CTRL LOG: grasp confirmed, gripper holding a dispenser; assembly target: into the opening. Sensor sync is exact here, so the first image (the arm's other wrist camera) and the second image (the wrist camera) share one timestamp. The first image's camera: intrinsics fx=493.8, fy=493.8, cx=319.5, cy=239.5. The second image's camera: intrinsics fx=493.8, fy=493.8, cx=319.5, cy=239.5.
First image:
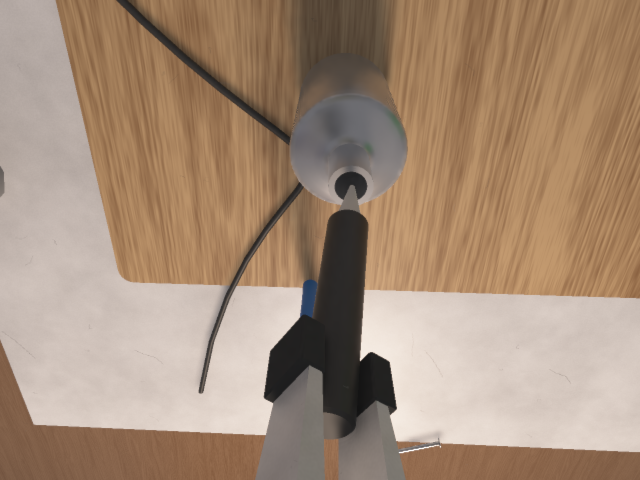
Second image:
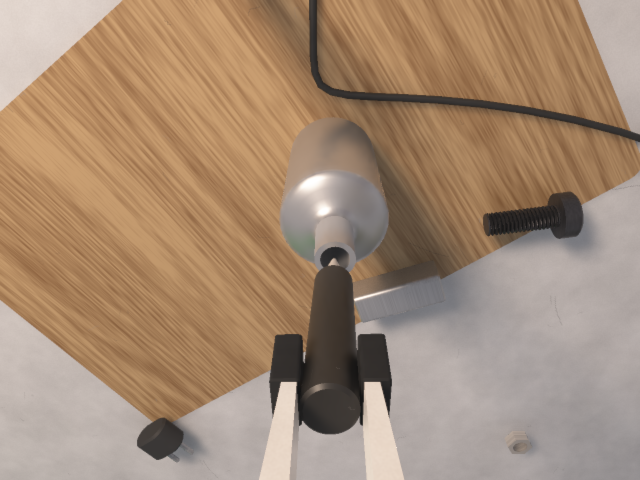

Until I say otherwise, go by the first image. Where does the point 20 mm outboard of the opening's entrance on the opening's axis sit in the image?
x=352, y=210
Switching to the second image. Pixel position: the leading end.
x=334, y=260
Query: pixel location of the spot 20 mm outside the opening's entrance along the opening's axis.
x=335, y=285
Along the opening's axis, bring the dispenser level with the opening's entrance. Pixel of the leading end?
x=334, y=260
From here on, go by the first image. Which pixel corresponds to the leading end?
x=352, y=187
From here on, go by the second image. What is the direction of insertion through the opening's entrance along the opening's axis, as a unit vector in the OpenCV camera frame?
[0.01, -0.49, 0.87]
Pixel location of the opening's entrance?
x=335, y=259
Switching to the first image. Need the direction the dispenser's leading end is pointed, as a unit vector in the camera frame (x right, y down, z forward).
[0.11, -0.66, 0.75]
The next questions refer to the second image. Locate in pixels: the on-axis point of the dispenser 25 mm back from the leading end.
x=333, y=283
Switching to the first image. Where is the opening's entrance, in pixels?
x=350, y=186
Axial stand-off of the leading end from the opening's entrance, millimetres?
0.4 mm
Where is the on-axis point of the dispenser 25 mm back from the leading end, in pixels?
x=347, y=226
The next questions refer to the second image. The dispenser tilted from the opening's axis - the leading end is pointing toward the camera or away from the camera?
Away
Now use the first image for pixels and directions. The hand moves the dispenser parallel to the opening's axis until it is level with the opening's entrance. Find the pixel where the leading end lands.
x=352, y=186
